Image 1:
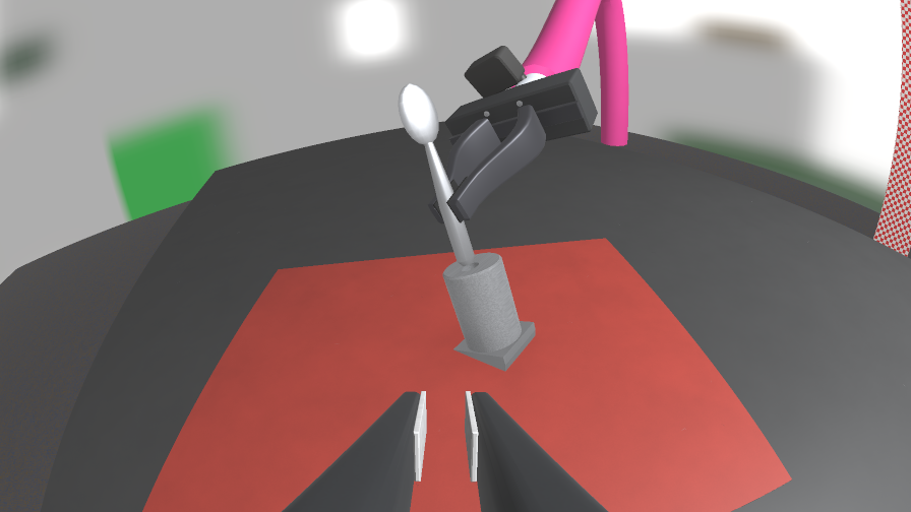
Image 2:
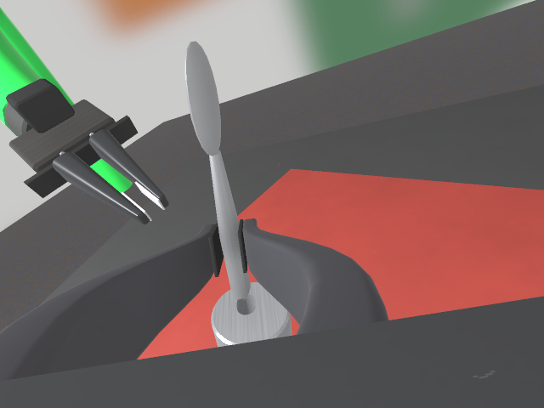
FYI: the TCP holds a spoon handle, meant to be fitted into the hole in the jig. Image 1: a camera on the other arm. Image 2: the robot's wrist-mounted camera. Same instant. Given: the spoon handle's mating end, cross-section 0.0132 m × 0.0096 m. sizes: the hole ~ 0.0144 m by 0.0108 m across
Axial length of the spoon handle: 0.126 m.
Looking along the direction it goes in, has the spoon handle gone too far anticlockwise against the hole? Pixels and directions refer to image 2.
No

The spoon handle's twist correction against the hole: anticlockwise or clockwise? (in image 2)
The twist correction is anticlockwise.

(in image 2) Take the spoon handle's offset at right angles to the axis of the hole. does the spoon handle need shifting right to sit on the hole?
yes

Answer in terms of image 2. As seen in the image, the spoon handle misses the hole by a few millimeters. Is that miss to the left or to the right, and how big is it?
To the left, 1 mm

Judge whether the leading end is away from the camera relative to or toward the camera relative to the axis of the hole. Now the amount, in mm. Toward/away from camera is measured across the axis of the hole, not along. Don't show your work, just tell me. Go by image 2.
Away, 4 mm

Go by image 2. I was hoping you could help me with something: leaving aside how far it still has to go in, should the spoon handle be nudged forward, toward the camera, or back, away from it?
forward

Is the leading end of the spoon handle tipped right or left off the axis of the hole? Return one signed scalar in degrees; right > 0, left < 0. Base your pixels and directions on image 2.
0.0

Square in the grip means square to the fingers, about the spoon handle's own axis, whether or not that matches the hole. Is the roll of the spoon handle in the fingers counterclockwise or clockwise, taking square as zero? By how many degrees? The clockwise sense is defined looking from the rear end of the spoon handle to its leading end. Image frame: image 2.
Clockwise, 14.8°
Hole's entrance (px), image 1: (470, 266)
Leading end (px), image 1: (467, 263)
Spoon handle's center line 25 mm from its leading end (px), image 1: (456, 229)
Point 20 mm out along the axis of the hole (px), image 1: (461, 240)
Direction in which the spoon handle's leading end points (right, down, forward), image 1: [0.30, 0.91, 0.29]
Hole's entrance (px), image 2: (246, 304)
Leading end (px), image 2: (242, 294)
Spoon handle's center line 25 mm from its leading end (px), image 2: (235, 261)
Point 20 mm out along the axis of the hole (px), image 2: (241, 278)
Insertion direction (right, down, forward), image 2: [0.08, 0.86, 0.50]
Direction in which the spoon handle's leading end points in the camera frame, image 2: [0.08, 0.86, 0.50]
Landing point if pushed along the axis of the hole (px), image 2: (243, 299)
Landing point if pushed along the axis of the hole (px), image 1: (469, 269)
